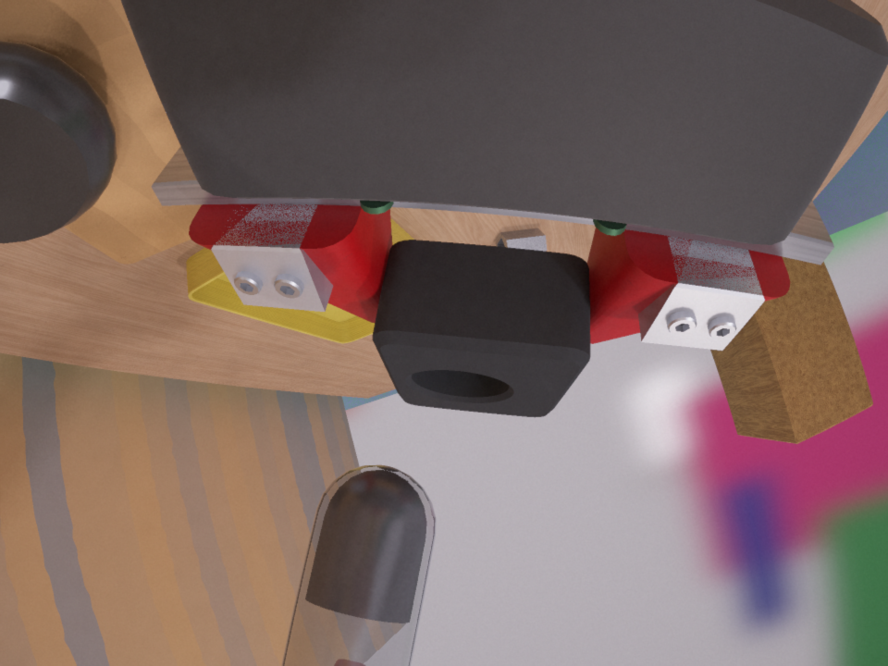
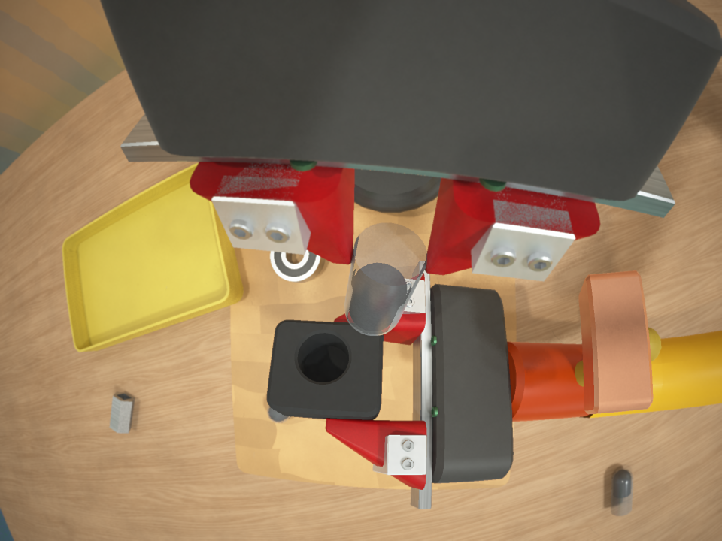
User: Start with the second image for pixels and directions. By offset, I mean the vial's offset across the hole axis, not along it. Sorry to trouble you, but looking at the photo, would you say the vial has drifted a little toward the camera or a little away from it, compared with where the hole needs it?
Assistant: away

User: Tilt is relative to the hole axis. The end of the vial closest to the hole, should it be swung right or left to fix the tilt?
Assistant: It should be swung right.

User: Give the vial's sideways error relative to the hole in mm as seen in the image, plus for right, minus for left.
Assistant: +21.3 mm

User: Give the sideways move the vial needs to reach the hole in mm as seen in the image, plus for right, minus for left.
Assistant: -21.3 mm
